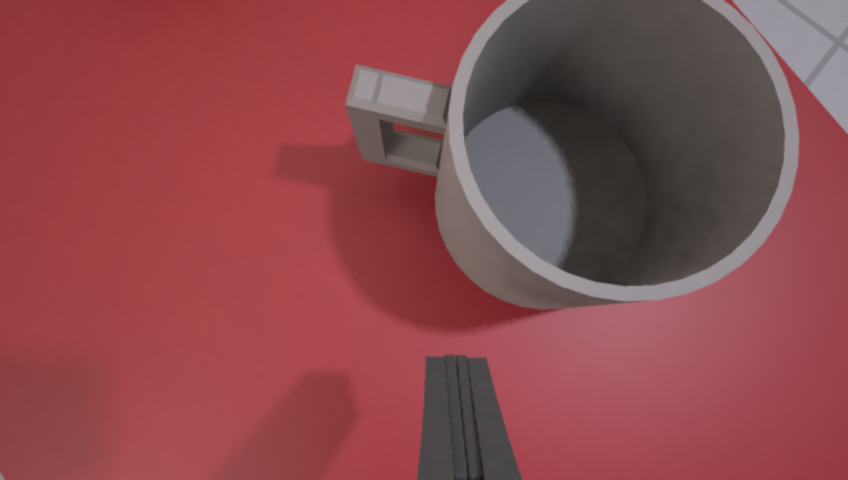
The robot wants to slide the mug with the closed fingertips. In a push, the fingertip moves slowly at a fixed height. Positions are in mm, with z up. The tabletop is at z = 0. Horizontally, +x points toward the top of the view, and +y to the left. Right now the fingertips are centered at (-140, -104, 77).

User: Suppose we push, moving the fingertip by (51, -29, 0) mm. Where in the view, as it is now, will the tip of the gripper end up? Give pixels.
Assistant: (566, 176)

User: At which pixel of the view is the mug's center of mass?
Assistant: (551, 173)

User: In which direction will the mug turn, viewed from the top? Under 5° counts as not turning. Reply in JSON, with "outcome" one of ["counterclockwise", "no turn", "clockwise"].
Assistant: {"outcome": "no turn"}

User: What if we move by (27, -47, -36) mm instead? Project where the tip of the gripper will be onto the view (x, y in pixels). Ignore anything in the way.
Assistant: (594, 282)

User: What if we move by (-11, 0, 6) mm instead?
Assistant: (456, 438)
